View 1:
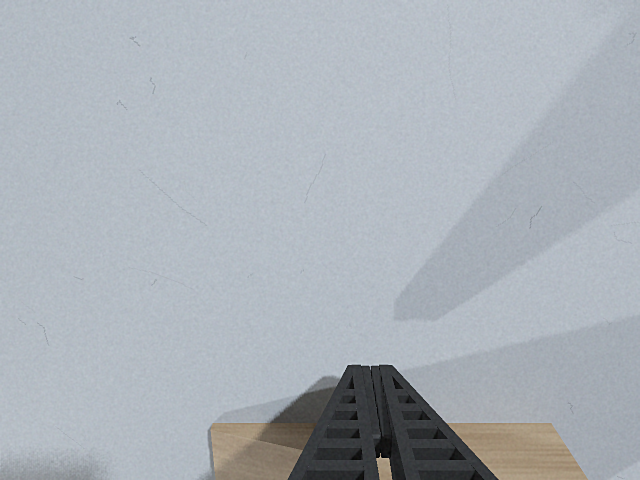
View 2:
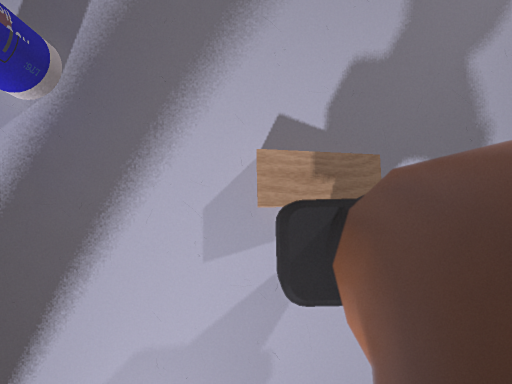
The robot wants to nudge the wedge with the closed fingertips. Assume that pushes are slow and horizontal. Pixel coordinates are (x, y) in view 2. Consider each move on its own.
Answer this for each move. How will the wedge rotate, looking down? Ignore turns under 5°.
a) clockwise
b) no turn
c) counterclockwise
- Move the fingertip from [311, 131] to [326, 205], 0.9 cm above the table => a
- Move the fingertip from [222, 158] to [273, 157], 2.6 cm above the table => a
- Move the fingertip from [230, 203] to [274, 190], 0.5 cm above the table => b
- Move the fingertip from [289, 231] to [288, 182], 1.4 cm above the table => a
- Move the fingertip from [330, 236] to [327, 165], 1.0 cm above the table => c
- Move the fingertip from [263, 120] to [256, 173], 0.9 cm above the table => c
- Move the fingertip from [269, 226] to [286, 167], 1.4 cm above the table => a
